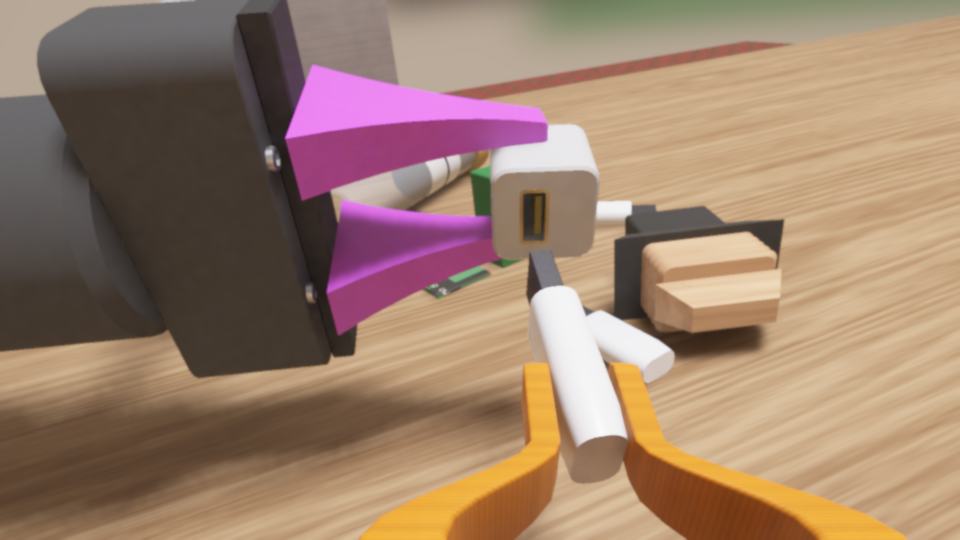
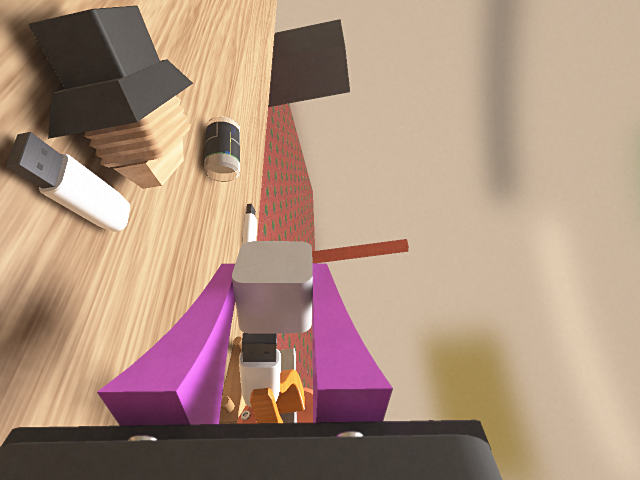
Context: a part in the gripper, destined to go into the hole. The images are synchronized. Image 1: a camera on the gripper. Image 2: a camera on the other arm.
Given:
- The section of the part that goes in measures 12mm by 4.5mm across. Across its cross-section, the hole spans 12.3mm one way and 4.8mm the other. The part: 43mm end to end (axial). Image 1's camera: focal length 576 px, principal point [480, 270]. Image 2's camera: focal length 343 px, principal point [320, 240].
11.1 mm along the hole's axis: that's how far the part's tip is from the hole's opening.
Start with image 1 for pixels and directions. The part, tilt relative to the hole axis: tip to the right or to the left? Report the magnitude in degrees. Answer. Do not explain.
Left, 7.3°

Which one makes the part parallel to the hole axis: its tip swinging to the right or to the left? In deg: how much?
Right, 7.3°

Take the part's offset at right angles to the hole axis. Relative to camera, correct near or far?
Near

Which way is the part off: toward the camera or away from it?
Away from the camera, 6.1 mm.

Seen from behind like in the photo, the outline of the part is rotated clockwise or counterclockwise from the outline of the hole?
clockwise

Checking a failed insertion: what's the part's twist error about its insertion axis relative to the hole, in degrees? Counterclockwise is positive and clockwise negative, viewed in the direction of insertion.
-2.3°

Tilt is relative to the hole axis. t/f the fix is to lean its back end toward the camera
true

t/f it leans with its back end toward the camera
false

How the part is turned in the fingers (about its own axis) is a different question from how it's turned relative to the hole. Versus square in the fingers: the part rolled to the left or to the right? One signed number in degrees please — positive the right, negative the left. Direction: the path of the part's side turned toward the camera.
0.2
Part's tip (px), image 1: [538, 272]
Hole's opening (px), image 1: [534, 217]
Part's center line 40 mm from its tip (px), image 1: [593, 444]
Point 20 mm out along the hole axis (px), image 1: [542, 276]
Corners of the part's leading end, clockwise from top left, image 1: [529, 251], [551, 249], [546, 292], [525, 294]
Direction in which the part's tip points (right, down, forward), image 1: [-0.14, -0.66, 0.74]
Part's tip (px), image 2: [259, 337]
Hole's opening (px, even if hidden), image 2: [276, 314]
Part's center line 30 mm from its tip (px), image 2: [260, 382]
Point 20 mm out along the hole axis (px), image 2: [278, 355]
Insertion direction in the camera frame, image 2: [0.03, -0.86, -0.52]
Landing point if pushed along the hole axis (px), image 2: [257, 314]
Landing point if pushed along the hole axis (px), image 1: [534, 241]
